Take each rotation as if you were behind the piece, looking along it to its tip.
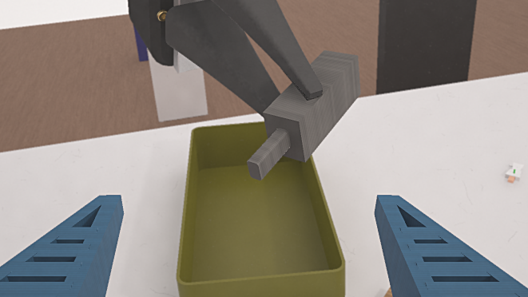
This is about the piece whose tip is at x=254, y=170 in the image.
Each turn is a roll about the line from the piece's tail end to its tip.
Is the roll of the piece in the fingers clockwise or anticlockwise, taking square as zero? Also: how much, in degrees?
clockwise, 19.0 deg
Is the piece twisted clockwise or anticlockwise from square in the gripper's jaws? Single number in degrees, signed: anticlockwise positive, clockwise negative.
-19.0
